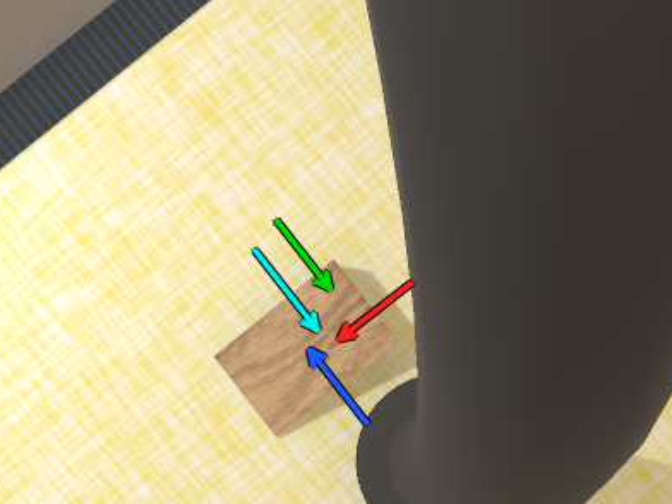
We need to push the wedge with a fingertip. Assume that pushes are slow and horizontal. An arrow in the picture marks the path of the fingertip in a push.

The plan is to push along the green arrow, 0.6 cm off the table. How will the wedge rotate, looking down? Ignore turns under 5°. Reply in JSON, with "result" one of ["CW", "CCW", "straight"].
{"result": "CW"}

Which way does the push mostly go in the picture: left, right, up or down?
down

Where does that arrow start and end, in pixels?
From (276, 220) to (329, 288)
